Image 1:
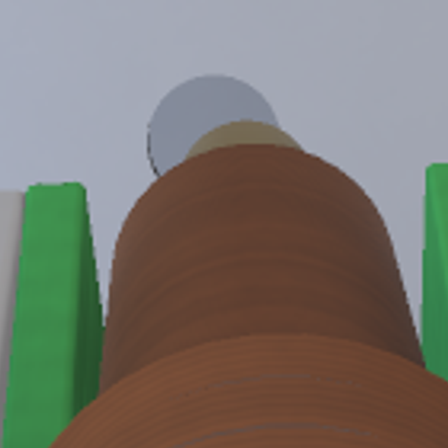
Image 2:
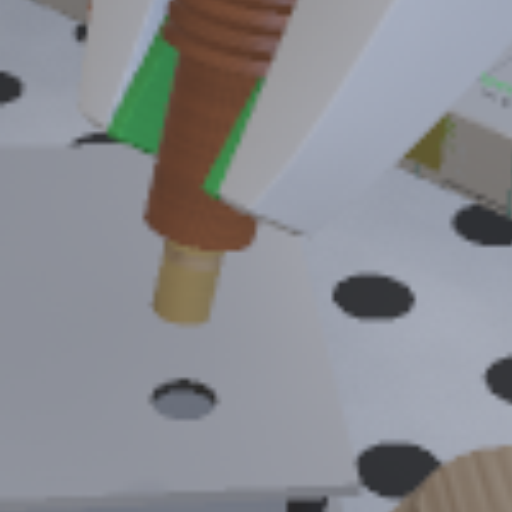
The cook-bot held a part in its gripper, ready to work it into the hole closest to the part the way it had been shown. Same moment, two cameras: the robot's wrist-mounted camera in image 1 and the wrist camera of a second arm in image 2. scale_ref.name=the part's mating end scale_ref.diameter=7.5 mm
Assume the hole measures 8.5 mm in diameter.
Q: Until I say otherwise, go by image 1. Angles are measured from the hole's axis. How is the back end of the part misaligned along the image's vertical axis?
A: Tilted down

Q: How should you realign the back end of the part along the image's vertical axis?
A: Tilt it up

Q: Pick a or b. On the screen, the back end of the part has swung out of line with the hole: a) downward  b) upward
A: a

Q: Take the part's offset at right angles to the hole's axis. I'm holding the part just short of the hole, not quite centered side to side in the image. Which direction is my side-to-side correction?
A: Leftward.

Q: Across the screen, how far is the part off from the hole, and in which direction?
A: 2 mm to the right

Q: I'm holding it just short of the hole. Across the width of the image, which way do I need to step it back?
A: To the left.
